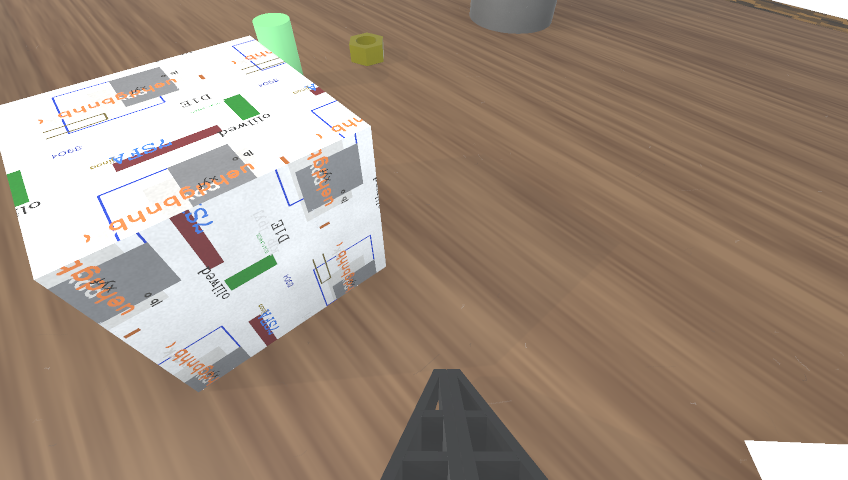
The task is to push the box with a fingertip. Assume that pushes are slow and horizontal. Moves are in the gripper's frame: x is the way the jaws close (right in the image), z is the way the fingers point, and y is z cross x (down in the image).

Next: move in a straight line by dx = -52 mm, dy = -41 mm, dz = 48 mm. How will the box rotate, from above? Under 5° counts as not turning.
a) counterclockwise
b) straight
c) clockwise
a

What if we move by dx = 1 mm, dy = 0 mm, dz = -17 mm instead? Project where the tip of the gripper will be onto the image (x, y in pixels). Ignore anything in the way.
(453, 409)
